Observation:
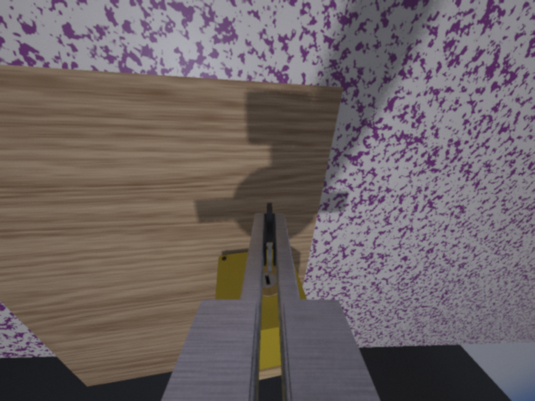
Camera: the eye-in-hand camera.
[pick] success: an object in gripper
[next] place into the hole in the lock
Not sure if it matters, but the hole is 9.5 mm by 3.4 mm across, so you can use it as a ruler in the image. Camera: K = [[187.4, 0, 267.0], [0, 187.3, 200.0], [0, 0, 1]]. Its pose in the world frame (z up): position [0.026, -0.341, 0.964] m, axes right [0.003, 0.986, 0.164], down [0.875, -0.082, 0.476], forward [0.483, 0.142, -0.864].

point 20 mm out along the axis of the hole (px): [267, 262]
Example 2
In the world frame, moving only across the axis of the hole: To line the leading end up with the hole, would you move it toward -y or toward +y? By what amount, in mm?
-y, 1 mm
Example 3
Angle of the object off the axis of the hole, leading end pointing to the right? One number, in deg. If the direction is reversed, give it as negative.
0
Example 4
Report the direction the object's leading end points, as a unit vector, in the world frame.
[0.99, -0.02, 0.15]
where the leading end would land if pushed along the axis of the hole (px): [269, 283]
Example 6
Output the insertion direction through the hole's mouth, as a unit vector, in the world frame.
[1.00, 0.00, 0.00]
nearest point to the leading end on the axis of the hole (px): [267, 270]
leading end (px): [269, 273]
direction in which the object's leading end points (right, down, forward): [0.01, 0.94, 0.35]
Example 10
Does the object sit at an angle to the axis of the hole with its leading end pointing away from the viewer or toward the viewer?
toward
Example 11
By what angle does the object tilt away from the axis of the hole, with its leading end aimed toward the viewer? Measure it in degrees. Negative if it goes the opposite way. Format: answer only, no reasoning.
9
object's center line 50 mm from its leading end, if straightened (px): [270, 221]
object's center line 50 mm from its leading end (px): [269, 215]
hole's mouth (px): [267, 279]
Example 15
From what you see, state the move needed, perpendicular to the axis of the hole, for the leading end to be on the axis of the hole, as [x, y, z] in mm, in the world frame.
[0.0, -1.2, -3.6]
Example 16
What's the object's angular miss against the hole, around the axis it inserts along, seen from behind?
10 degrees clockwise
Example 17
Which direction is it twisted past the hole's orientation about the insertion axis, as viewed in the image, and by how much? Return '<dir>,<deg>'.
clockwise,10
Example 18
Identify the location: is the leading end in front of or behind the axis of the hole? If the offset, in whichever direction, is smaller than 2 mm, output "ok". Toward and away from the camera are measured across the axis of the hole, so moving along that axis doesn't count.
in front
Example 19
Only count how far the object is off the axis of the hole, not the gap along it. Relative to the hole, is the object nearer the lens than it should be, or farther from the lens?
Nearer
